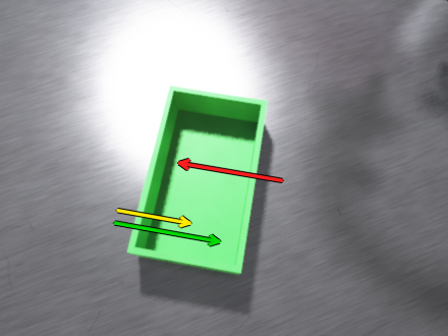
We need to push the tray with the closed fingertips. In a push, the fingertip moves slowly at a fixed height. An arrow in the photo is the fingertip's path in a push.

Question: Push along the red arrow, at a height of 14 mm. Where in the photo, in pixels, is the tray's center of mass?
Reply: [203, 179]

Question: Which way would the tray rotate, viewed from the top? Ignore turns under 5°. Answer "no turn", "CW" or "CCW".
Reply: CCW
